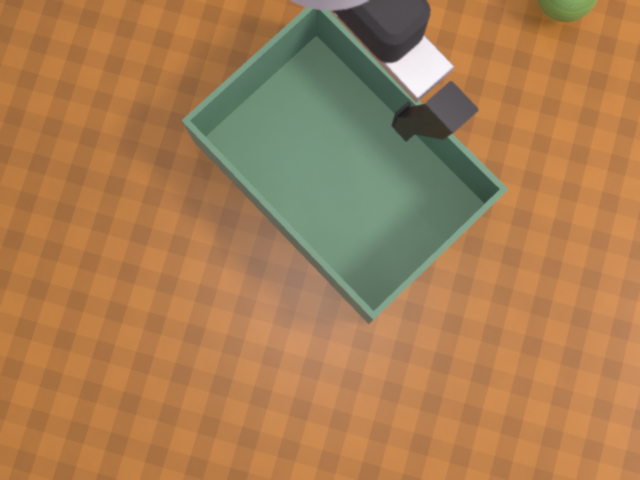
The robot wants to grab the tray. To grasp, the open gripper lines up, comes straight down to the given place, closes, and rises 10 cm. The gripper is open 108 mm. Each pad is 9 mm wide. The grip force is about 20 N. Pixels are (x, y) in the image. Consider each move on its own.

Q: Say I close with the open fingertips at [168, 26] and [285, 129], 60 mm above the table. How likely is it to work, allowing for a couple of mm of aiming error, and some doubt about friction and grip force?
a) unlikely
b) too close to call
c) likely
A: a

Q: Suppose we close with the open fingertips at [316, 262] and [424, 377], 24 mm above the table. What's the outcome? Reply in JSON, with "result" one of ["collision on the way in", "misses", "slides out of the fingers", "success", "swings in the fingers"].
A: {"result": "collision on the way in"}

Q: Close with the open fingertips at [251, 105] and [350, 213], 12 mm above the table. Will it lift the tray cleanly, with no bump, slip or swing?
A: No
